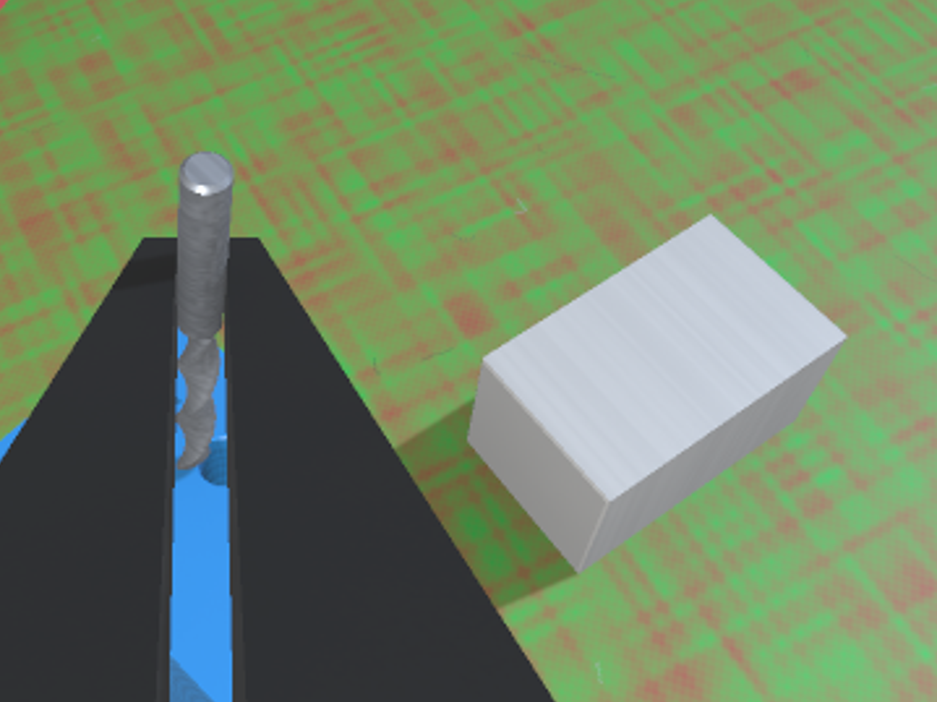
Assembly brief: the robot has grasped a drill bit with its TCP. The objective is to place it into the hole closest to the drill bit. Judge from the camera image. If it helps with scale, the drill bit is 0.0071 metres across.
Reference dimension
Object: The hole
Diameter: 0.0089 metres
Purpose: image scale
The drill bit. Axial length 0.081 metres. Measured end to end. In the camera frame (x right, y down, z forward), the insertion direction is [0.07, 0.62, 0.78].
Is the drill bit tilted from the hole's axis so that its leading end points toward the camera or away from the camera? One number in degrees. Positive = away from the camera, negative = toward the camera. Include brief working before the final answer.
Leading end at (193, 458)
50 mm back along its center line: (200, 301)
If it were straight, that would be at (166, 309)
The difference has a component of 3.6 px away from the camera
At about 5.82 px/mm, that's 3.6 / 5.82 = 0.6 mm
Its upper end leans asin(0.6 / 50) = 1° that way, so its leading end points toward the camera
Answer: -1
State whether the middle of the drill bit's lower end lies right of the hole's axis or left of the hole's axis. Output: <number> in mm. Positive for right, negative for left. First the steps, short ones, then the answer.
Leading end at (193, 458), hole at (222, 461)
Gap along the axis ≈ 2.7 mm
Pushed straight in, it lands at (194, 464)
Its miss has a component of 28.4 px left
Scale that way ≈ 5.61 px/mm
Offset = 28.4 / 5.61 = 5.1 mm
Answer: -5.1
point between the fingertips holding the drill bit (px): (200, 281)
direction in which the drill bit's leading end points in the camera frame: [-0.03, 0.65, 0.76]
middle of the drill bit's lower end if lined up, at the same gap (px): (221, 454)
